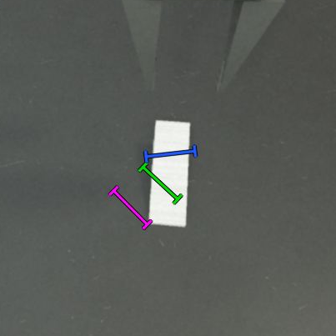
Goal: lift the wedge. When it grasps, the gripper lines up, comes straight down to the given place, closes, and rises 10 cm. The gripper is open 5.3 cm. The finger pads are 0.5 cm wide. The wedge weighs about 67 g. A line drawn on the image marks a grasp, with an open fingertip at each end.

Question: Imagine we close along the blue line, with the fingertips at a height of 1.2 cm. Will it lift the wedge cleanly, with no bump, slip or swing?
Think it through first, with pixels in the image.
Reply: Open fingertips: (146, 156) and (194, 151)
Way in: clear.
The fingers overlap it by 1.7 cm from their tips.
Width at the pads: 3.7 cm
Once gripped, the pads press on it about 15° from head-on.
Weight: about 67 g
Center of mass: (169, 163), 1.5 cm horizontally from the middle of where it's gripped
The pads can hold that.
Answer: Yes
